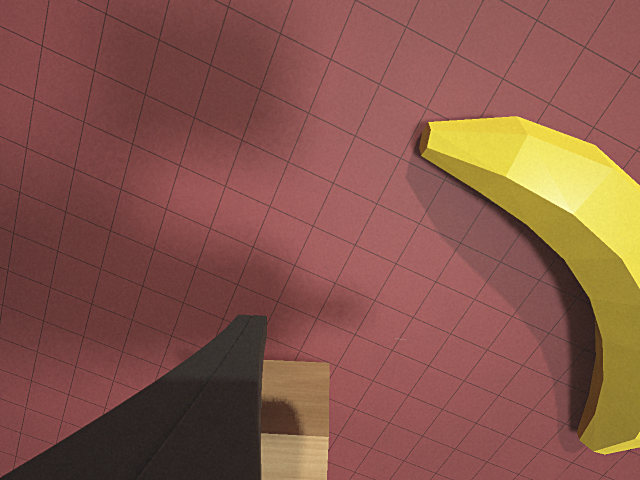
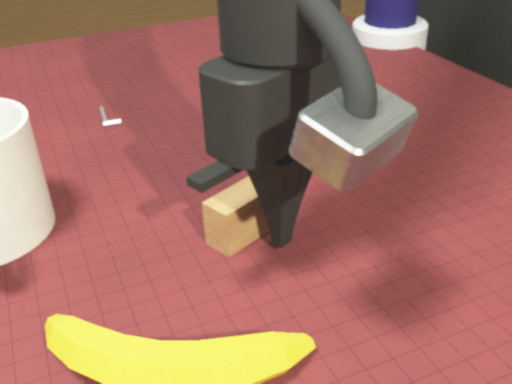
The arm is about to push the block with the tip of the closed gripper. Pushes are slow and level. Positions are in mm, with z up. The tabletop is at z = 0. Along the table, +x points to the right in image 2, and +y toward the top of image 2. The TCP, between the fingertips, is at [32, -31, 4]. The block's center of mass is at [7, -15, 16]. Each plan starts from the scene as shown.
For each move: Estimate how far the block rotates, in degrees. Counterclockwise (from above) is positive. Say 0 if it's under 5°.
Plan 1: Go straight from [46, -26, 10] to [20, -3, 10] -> 31
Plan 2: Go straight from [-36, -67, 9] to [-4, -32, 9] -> 0
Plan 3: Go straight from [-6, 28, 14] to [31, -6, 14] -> -49
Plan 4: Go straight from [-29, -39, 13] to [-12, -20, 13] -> -6
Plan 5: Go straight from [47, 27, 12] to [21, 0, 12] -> 0
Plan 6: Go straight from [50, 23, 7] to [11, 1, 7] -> 7
